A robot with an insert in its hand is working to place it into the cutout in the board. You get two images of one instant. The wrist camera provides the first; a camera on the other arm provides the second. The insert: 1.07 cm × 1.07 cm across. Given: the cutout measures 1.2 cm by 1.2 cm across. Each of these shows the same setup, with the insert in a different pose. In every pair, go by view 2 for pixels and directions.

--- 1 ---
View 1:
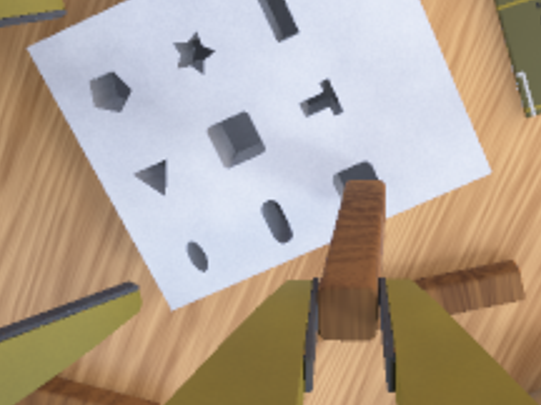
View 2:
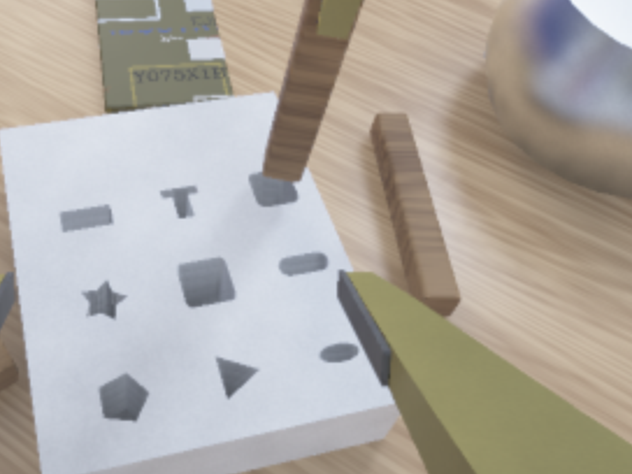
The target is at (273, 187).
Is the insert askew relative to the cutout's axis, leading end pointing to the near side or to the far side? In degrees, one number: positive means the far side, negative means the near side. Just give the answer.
4
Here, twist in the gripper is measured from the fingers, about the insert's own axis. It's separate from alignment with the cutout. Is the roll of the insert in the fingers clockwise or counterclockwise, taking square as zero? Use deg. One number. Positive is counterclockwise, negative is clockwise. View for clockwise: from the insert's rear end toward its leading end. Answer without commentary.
1
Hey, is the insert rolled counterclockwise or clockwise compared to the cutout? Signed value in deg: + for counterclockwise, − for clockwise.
-23
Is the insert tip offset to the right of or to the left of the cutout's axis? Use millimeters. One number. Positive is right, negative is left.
1
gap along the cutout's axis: 8 mm

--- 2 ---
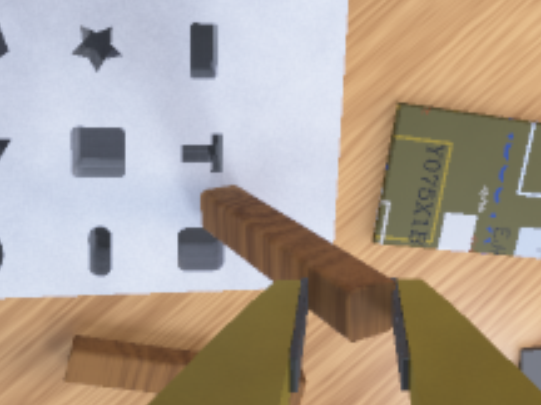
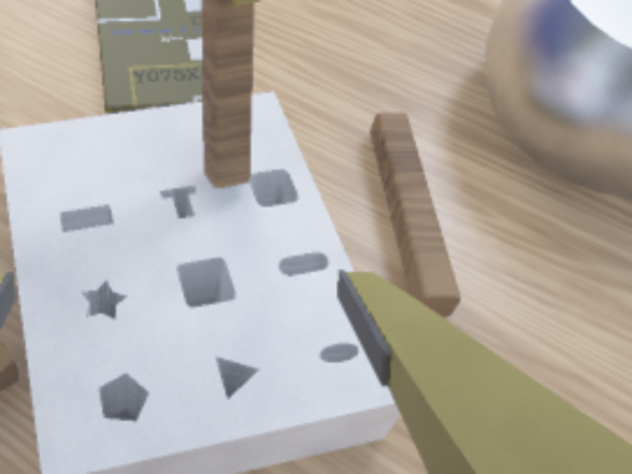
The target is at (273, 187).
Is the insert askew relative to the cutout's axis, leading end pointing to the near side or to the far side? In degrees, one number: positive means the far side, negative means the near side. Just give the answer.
-18
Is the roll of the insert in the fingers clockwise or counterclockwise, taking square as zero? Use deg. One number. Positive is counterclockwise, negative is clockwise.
-1
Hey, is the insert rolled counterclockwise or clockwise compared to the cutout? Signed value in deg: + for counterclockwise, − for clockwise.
4
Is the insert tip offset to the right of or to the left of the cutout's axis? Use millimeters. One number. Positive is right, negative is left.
-13
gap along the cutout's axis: 2 mm

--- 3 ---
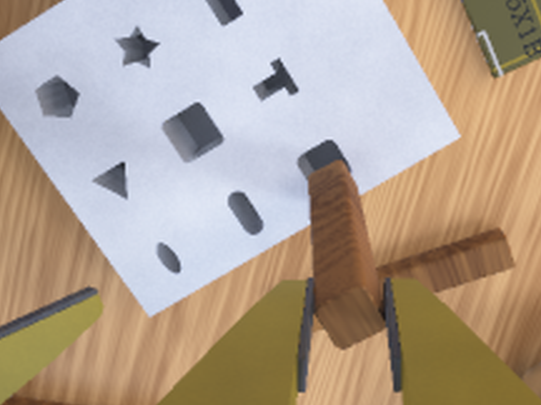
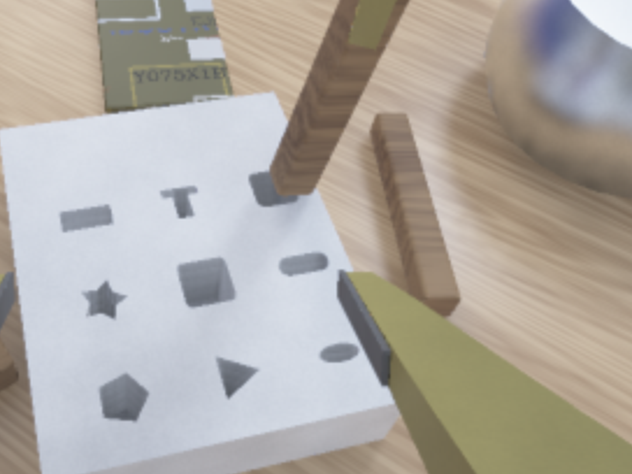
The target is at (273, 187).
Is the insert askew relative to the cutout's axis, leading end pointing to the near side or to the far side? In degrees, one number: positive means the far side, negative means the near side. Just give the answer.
-3
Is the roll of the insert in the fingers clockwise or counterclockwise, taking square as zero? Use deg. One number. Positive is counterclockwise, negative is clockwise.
28
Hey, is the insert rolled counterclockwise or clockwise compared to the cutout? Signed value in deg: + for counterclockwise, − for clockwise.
-2
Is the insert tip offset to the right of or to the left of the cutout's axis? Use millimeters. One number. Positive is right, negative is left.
4
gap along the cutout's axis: 2 mm
